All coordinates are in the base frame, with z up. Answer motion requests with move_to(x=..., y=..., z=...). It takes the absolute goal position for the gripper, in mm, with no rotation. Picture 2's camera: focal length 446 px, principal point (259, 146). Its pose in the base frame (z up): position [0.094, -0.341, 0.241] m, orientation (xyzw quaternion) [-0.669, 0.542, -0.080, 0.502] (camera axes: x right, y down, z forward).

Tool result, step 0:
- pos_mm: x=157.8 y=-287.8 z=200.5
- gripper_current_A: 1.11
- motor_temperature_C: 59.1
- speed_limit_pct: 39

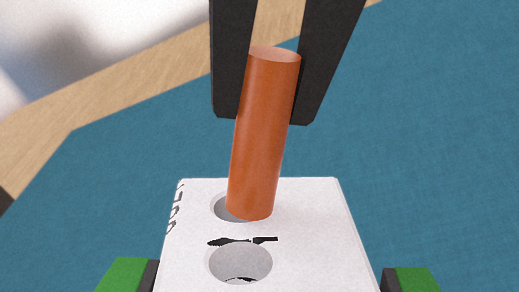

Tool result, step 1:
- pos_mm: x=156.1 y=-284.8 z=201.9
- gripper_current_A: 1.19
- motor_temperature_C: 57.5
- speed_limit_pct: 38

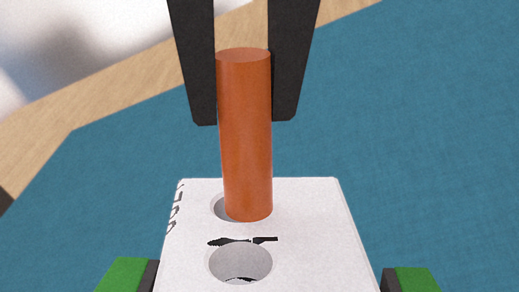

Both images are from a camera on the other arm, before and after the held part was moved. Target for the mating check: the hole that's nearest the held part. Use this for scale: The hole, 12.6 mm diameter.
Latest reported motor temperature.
57.5 C
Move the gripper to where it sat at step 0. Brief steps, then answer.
Now at x=156.1 y=-284.8 z=201.9
Move by x=1.7 y=-3.0 z=-1.4
x: 156.1 + 1.7 = 157.8
y: -284.8 - 3.0 = -287.8
z: 201.9 - 1.4 = 200.5
Final answer: move_to(x=157.8, y=-287.8, z=200.5)
